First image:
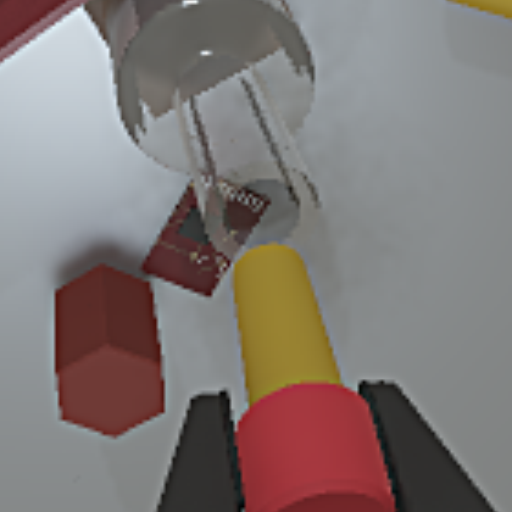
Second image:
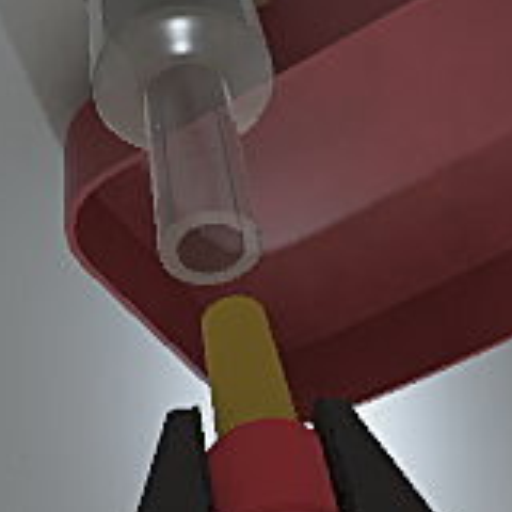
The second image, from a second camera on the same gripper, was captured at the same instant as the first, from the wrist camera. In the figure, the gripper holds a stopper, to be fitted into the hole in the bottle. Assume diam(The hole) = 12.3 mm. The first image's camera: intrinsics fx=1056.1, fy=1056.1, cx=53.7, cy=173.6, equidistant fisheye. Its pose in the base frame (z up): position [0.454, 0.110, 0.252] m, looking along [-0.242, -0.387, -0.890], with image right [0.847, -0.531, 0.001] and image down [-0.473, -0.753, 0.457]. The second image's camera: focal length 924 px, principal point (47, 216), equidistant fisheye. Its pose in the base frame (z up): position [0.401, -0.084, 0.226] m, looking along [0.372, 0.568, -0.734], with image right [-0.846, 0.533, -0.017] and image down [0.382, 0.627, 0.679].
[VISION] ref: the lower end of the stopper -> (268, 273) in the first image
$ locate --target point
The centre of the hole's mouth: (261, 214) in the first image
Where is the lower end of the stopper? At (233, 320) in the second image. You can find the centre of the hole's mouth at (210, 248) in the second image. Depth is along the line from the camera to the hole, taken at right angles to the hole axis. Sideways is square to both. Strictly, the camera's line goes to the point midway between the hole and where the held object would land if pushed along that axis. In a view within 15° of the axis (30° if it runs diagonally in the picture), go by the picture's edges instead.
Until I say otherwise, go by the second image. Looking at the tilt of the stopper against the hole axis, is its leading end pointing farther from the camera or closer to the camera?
farther

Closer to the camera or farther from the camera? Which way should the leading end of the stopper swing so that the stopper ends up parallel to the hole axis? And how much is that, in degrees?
7° closer

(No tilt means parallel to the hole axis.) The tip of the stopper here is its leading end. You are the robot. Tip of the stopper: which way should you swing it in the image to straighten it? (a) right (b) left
a
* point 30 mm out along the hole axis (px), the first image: (300, 326)
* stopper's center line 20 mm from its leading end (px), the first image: (291, 374)
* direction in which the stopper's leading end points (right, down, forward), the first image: [0.01, -0.57, 0.82]
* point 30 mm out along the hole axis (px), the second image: (230, 386)
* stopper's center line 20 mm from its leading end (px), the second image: (252, 409)
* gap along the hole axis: 16.7 mm
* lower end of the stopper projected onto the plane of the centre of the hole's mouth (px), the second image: (221, 248)
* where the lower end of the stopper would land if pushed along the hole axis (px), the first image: (249, 214)
